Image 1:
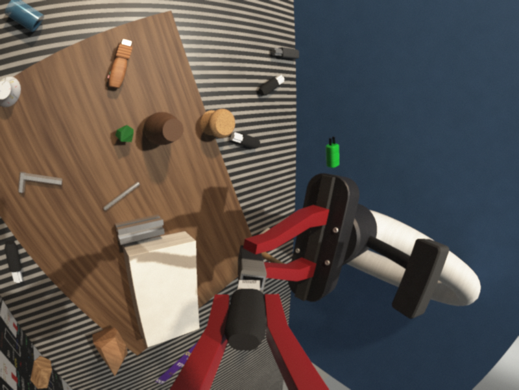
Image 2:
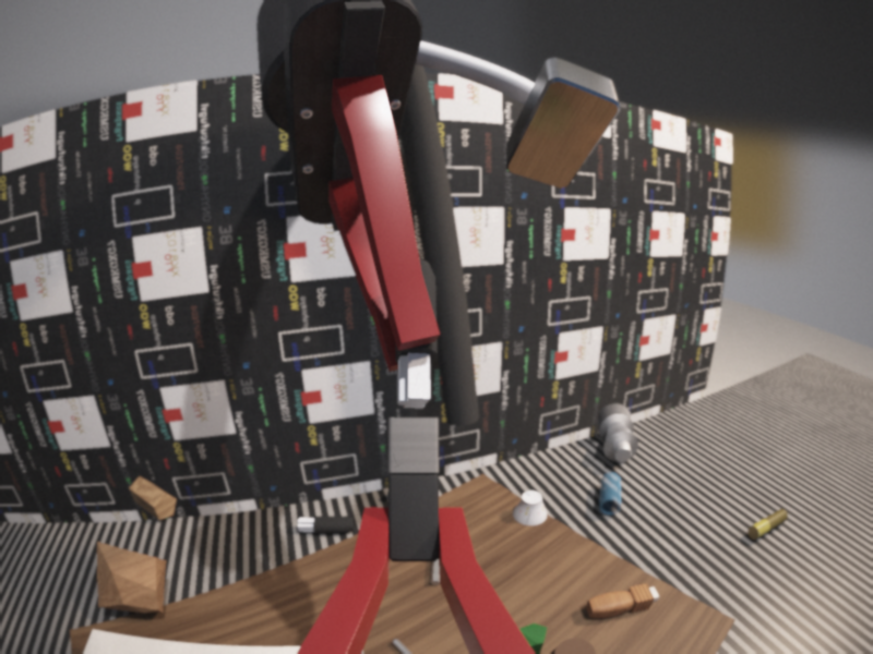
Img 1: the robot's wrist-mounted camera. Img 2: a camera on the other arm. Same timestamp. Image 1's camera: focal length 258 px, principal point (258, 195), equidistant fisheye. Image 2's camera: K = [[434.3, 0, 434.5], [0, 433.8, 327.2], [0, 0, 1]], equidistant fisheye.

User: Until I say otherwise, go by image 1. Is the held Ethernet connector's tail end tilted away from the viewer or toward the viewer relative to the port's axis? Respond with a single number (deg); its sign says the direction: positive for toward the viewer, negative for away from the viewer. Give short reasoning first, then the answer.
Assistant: Leading end at (249, 285)
30 mm back along its center line: (246, 315)
If it were straight, that would be at (253, 315)
The difference has a component of 1.2 px toward the viewer
At about 1.69 px/mm, that's 1.2 / 1.69 = 0.7 mm
Its tail end leans asin(0.7 / 30) = 1° that way, so its leading end points away from the viewer
Answer: 1
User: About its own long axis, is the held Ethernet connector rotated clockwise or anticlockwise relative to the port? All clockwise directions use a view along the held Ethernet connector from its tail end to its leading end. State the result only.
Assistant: anticlockwise
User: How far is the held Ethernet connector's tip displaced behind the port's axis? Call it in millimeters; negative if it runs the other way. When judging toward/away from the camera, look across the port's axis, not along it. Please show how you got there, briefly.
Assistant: Image 1: leading end at (249, 285), port at (252, 281)
Image 2: leading end at (416, 403), port at (413, 420)
Let g be the gap along the axis, d the offset away from image 1's camera, and s the offset to the right in image 1
s ≈ -1.8 mm
In image 1 it looks 1.6 mm out along the axis: 0.48 g + 0.88 d + 0.01 s = 1.6
In image 2 it looks 5.5 mm out along the axis: 0.99 g + 0.03 d + 0.11 s = 5.5
Solving: g = 5.8 mm, d = -1.3 mm
Answer: -1.3
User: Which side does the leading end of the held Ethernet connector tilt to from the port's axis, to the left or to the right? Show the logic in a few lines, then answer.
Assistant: Leading end at (249, 285)
30 mm back along its center line: (246, 315)
If it were straight, that would be at (253, 315)
The difference has a component of 6.4 px to the left
At about 2.15 px/mm, that's 6.4 / 2.15 = 3.0 mm
Its tail end leans asin(3.0 / 30) = 6° that way, so its leading end points to the right
Answer: right
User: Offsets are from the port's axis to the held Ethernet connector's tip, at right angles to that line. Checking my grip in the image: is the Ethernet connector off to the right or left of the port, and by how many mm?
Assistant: Left, 1.8 mm
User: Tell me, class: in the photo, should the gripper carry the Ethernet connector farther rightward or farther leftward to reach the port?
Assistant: It should carry it farther rightward.
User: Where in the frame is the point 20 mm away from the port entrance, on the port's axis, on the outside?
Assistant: (254, 299)
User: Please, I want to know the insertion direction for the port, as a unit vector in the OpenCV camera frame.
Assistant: [-0.09, -0.16, 0.98]
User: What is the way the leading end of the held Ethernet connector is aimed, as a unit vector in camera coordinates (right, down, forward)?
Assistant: [0.02, -0.15, 0.99]
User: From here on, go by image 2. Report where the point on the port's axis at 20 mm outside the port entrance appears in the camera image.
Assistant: (413, 358)
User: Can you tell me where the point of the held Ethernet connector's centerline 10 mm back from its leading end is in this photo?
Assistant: (415, 373)
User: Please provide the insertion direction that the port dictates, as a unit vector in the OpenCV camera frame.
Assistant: [0.01, 0.95, -0.33]
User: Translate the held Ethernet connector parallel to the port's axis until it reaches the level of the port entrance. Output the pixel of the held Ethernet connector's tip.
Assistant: (415, 421)
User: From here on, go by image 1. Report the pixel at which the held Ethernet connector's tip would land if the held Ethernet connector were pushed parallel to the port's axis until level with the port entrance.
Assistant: (249, 280)
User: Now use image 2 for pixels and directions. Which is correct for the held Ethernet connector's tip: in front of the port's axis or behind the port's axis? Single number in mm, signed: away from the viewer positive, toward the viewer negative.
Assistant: 2.1
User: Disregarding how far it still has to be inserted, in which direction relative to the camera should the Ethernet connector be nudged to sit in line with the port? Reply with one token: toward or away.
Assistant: toward
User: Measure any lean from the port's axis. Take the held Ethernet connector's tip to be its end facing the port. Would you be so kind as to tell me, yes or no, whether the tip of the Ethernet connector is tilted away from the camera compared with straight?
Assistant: No
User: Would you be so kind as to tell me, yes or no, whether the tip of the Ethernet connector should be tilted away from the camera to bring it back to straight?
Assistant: Yes
